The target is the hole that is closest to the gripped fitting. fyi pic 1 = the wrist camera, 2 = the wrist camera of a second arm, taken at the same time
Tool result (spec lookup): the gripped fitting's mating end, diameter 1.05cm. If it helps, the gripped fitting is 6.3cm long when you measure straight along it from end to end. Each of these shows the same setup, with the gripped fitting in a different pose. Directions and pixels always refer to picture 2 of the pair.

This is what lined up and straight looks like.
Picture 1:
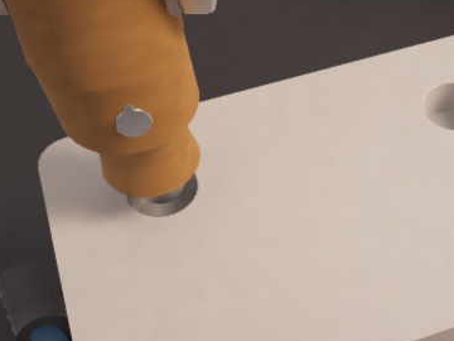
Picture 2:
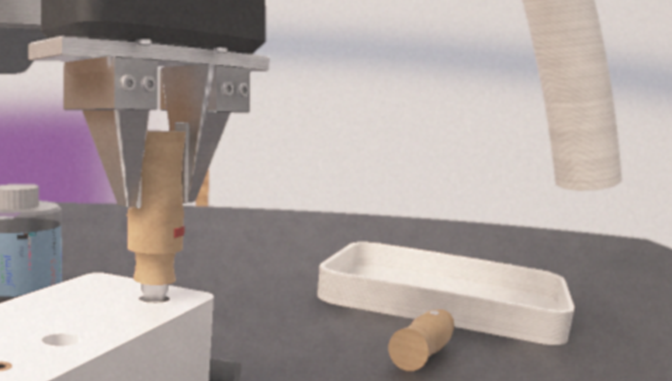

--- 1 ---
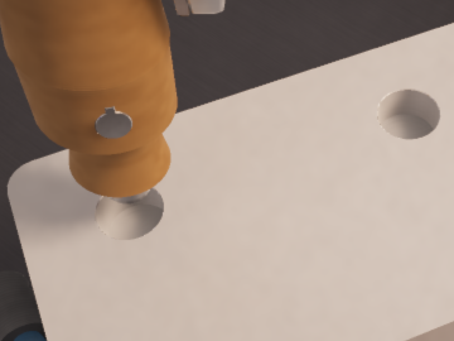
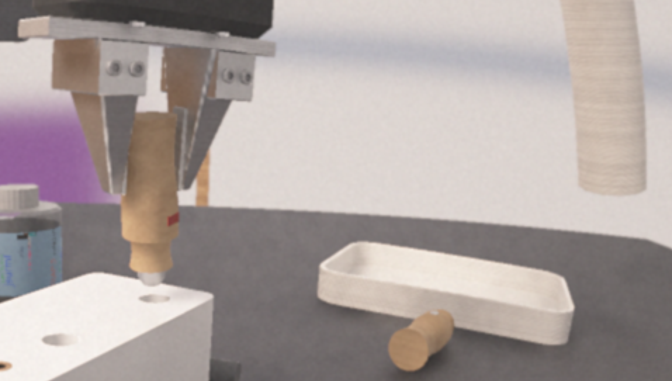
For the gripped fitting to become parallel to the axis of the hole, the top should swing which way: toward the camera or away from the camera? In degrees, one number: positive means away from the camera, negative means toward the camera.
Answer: 8

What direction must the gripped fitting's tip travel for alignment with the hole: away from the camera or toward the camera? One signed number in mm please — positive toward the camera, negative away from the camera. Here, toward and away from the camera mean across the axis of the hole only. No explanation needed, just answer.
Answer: -1.3

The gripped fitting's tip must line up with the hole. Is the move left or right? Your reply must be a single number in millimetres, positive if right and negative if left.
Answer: 1.0

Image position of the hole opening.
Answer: (154, 298)

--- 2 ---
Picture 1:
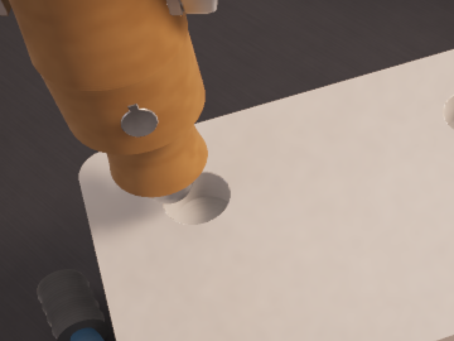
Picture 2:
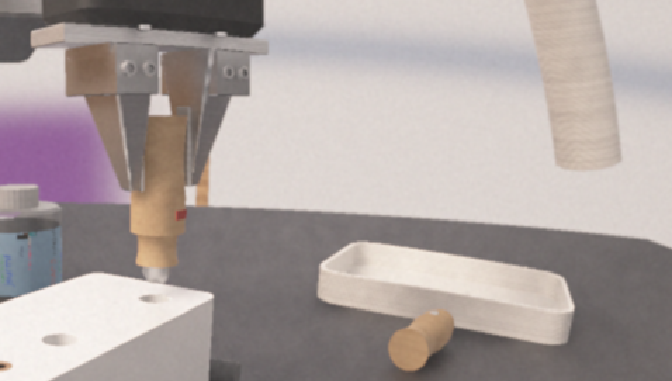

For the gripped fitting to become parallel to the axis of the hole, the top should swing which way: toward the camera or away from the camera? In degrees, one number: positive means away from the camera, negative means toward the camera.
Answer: 0

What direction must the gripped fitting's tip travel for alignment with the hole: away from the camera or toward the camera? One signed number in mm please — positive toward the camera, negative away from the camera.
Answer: 3.8

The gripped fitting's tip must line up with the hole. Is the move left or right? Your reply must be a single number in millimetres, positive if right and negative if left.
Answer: -0.8

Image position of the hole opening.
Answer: (154, 298)

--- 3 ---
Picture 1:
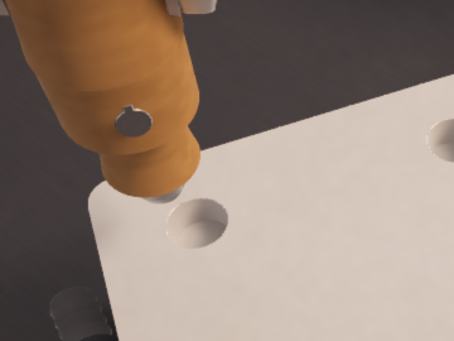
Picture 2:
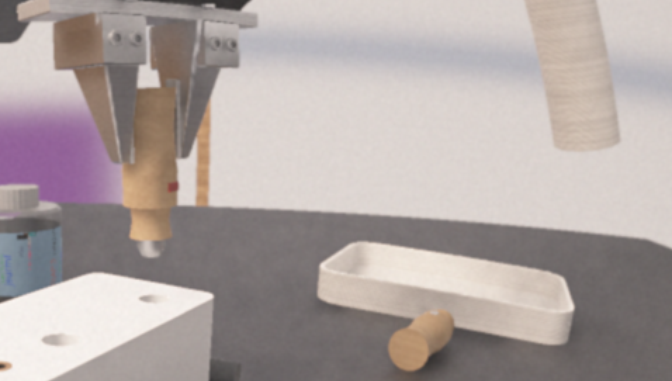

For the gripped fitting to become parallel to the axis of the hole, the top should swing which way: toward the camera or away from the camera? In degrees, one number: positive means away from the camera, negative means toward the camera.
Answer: 1

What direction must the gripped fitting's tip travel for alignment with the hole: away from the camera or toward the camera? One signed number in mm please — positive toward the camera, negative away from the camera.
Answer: 4.6

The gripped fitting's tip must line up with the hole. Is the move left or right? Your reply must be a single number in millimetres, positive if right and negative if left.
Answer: 1.5

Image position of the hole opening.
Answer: (154, 298)

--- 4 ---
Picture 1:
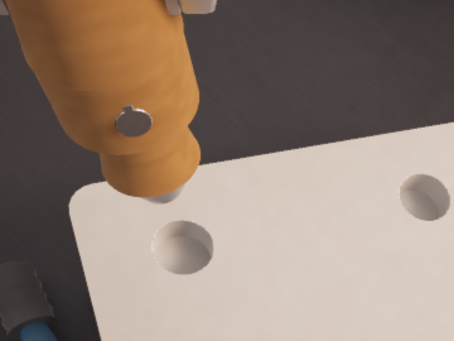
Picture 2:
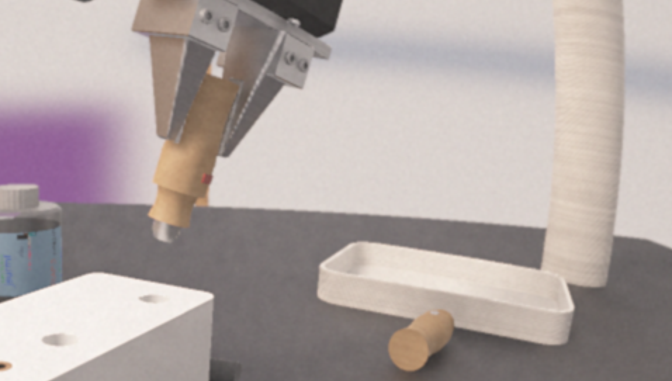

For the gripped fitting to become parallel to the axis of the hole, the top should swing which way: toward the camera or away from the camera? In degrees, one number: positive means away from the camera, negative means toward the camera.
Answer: -2

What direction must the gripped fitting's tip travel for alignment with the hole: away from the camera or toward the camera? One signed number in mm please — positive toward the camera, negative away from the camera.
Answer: 2.3

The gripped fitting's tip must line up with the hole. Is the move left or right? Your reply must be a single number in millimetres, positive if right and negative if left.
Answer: -2.9

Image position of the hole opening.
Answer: (154, 298)
